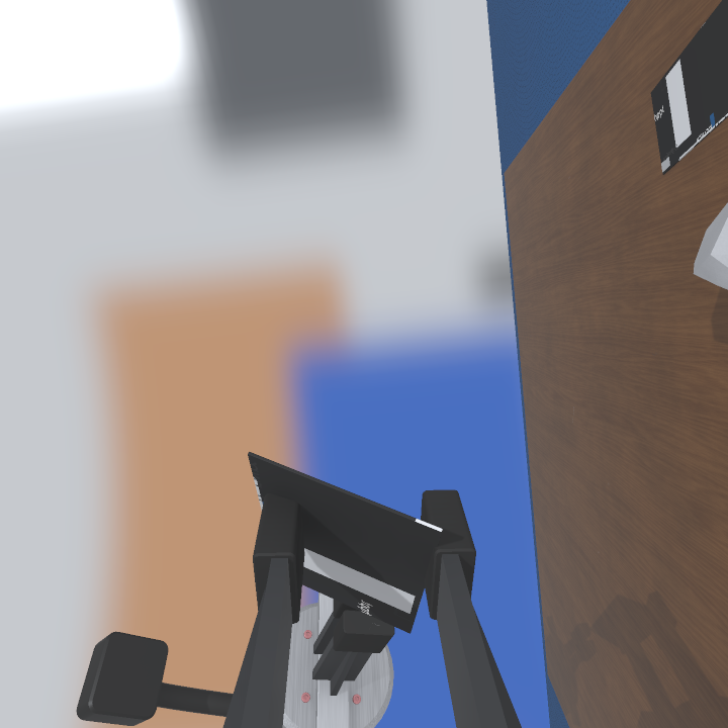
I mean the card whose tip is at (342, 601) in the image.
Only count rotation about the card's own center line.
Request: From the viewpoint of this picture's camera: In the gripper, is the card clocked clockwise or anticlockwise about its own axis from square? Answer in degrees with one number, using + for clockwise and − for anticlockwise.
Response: 25
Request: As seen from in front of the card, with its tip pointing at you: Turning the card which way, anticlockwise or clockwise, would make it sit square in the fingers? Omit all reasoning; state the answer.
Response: Clockwise
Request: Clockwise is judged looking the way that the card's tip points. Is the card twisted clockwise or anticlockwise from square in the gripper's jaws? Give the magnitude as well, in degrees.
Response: Clockwise, 25°
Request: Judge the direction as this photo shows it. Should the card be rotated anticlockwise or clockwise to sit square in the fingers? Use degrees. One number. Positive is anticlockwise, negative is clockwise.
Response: 25
